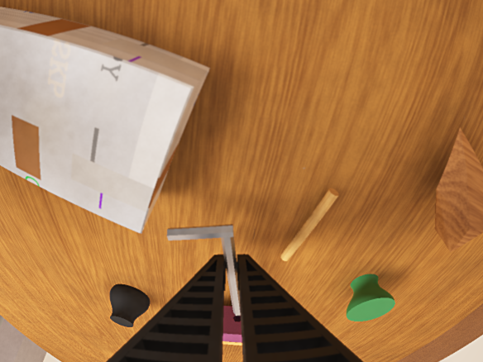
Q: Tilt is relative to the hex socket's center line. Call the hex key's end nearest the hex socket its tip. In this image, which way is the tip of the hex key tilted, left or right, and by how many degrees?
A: Right, 3 degrees
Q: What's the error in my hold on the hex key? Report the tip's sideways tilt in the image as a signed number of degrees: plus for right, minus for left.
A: 3°
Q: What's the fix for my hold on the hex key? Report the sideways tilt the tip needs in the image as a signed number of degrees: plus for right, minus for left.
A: -3°
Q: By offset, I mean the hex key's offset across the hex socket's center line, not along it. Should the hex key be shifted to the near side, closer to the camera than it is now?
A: No
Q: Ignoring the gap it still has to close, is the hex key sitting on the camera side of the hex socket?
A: Yes
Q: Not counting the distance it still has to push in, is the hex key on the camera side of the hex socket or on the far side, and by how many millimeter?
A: On the camera side, 5.0 mm.
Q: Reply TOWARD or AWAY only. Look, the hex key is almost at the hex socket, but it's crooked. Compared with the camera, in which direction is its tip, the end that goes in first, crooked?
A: TOWARD
